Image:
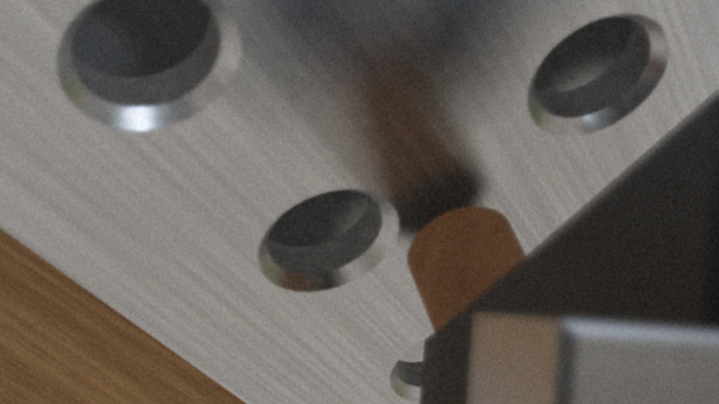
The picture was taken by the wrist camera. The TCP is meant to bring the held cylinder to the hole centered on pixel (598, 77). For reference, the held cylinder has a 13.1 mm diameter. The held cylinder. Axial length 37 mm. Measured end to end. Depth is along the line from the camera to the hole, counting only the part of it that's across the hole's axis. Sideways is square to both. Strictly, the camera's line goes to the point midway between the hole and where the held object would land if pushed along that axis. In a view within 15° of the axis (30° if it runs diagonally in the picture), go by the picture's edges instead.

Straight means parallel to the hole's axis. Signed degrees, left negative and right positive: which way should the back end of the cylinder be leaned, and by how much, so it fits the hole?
+2°
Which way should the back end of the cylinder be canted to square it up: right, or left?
It should be canted right.
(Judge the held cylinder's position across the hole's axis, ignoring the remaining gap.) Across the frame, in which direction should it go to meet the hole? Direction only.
right
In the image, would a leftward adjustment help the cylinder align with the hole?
No
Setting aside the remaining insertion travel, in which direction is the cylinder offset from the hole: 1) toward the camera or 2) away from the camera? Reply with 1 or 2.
2
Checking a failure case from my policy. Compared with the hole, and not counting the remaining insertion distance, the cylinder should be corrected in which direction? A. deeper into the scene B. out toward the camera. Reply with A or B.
B
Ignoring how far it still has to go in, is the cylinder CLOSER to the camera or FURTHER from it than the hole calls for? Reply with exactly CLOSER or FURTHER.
FURTHER
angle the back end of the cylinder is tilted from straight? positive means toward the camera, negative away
+3°
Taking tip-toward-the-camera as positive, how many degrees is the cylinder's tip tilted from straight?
-3 degrees
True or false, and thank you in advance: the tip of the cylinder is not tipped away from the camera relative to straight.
False
